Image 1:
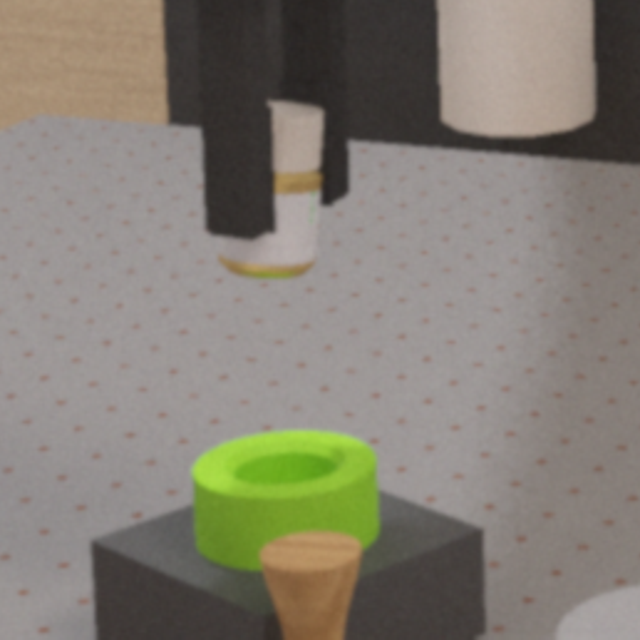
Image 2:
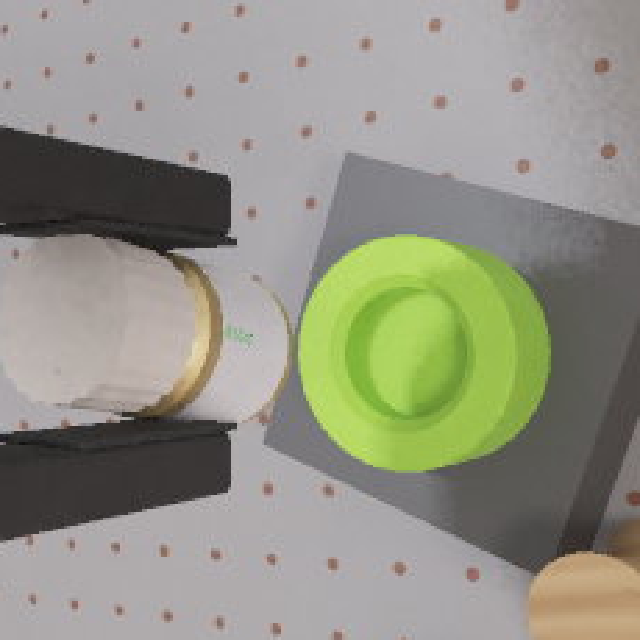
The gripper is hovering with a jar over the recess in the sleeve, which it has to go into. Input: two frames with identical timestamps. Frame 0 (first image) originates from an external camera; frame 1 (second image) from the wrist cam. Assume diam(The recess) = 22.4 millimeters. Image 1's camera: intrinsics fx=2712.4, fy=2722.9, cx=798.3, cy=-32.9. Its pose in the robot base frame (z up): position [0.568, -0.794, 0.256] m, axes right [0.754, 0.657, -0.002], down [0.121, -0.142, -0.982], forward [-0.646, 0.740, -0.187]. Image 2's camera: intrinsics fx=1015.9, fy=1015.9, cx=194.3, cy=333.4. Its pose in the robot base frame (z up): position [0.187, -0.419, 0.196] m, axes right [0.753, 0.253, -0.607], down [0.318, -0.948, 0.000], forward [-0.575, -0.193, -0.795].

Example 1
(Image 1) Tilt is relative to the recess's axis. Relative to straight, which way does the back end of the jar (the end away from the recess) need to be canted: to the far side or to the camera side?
Camera side
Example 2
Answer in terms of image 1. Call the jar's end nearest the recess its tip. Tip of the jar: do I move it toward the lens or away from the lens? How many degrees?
Away from the lens, 4°
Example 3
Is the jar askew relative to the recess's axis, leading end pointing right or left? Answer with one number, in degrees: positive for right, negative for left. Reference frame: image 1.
-6
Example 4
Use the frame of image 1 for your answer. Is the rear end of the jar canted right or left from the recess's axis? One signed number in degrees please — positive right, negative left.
6
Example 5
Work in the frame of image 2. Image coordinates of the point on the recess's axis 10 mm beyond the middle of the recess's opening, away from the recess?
[370, 354]
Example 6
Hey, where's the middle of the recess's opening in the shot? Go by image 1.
[285, 462]
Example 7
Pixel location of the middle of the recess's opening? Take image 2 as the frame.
[398, 353]
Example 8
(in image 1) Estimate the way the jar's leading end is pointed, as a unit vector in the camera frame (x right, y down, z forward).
[-0.09, 0.99, 0.09]
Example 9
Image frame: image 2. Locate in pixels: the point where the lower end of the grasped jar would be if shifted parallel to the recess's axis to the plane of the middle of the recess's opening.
[379, 348]
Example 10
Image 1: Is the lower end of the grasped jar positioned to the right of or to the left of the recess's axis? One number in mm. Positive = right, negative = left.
-2.4
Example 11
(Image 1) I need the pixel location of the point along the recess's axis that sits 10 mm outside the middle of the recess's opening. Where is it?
[283, 418]
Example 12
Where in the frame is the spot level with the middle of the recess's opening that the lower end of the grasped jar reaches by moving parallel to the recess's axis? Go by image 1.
[273, 458]
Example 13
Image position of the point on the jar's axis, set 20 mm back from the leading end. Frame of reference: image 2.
[145, 333]
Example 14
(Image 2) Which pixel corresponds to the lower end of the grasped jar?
[234, 352]
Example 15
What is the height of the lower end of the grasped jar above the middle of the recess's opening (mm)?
42.5
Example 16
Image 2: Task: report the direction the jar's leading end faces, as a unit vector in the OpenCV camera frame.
[0.56, 0.12, 0.82]
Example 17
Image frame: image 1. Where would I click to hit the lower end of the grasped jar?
[265, 270]
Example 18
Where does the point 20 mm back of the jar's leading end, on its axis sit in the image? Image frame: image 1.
[272, 179]
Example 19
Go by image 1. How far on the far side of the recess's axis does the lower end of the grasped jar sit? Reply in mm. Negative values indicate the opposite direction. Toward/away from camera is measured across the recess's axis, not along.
2.6
